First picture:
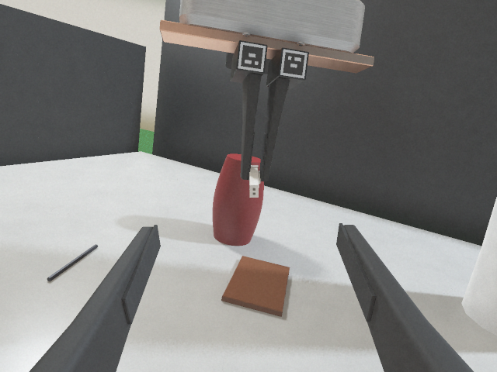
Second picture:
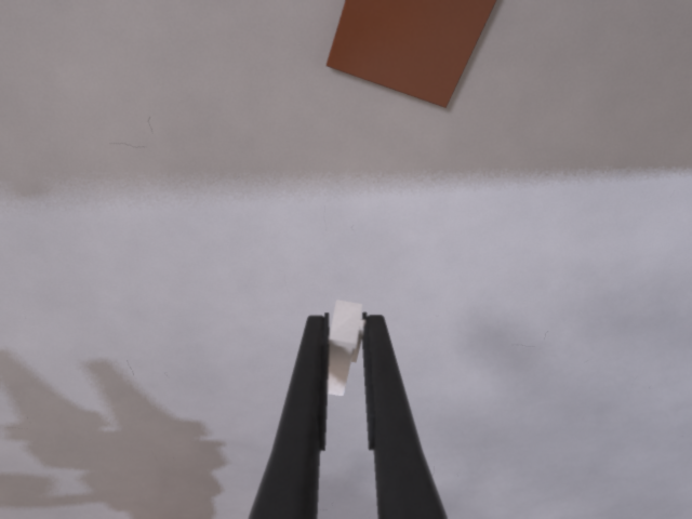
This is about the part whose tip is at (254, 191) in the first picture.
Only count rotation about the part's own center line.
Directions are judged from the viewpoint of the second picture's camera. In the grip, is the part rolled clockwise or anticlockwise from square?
clockwise
